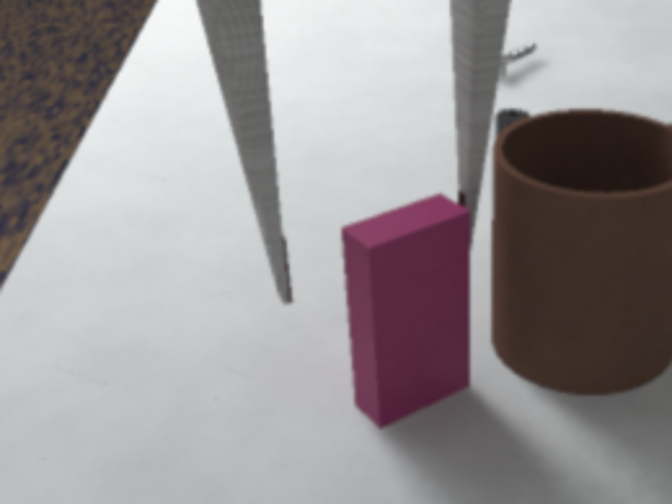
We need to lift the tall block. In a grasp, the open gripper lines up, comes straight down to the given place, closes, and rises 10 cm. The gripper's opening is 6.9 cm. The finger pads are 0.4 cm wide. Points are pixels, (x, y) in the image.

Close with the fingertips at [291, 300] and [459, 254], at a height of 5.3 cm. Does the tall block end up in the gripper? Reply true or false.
false
